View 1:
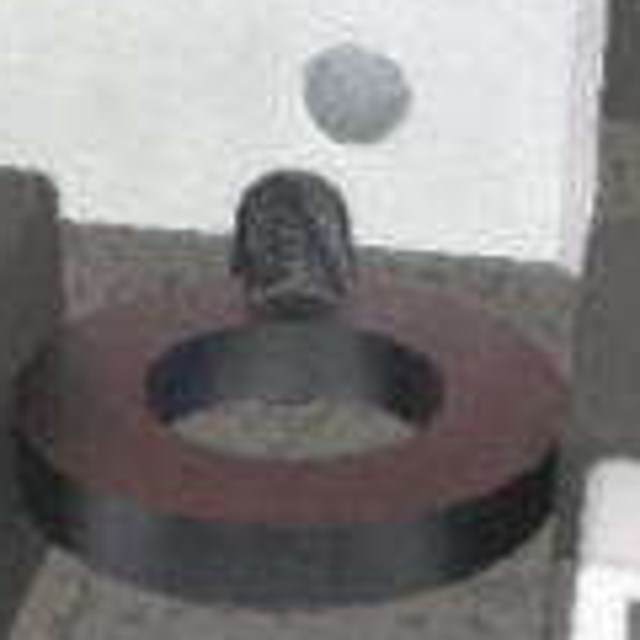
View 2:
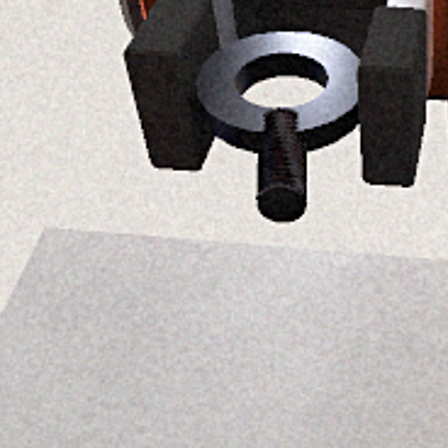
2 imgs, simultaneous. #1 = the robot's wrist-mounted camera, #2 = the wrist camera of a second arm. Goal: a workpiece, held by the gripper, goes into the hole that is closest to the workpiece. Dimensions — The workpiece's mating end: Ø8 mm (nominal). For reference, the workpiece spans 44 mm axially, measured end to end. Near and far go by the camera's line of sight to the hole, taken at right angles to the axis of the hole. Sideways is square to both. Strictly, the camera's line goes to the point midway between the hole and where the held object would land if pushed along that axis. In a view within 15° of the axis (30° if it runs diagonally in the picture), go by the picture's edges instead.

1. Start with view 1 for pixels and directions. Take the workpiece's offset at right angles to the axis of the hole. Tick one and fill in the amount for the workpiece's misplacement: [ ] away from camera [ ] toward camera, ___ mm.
Toward camera, 1 mm

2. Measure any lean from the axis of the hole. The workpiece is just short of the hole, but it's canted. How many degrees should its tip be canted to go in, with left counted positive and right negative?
-10°

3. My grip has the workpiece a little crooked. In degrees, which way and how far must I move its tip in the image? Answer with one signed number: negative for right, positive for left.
-10°

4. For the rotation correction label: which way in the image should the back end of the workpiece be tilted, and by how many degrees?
Left, 10°
